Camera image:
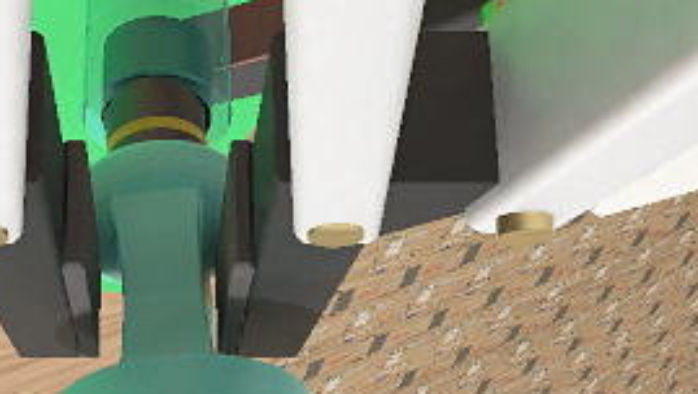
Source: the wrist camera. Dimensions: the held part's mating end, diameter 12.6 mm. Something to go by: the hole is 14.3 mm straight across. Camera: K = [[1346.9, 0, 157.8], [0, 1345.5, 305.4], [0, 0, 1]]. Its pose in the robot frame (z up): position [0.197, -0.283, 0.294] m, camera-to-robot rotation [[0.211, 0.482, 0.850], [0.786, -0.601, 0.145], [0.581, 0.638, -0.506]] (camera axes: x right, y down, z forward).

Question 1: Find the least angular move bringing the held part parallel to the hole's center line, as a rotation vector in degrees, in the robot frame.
[4, 1, 1]

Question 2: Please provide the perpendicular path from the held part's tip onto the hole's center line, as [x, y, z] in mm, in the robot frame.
[4.1, -0.3, -0.2]

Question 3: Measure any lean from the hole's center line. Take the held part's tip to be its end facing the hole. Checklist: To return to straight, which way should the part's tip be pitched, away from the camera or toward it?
The tip should be pitched 2° toward the camera.

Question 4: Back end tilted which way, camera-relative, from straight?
Toward the camera.

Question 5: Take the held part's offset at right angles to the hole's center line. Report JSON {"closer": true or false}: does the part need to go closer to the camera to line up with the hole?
{"closer": false}

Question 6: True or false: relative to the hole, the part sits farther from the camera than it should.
False

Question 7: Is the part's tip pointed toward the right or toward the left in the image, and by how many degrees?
Toward the left, 4°

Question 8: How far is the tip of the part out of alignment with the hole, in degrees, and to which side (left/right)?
4 degrees, left

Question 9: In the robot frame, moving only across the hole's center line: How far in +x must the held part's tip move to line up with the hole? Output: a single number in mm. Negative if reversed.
4.1
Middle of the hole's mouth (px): (156, 119)
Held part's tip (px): (153, 103)
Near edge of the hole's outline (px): (156, 84)
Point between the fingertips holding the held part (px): (158, 305)
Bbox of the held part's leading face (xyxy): [112, 76, 193, 129]
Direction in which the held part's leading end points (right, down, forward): [-0.06, -0.85, 0.53]
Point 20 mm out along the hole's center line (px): (156, 250)
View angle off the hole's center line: 53°

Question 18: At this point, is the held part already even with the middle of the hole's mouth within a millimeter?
Yes
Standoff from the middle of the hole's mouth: 0.5 mm
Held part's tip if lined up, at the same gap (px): (156, 123)
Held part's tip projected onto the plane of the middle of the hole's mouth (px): (153, 100)
